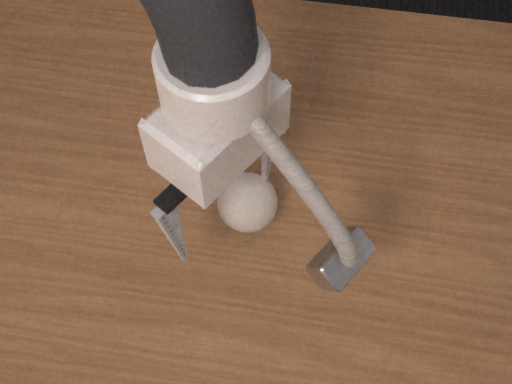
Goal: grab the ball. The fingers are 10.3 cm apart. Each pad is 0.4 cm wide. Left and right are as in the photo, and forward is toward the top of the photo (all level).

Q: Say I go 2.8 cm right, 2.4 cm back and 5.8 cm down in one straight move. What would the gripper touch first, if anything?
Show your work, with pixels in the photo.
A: Path of the gripper's tip: (226, 219) to (258, 270)
Height above the table: 7.5 cm to 1.7 cm
Nothing is in the way.
Answer: Nothing
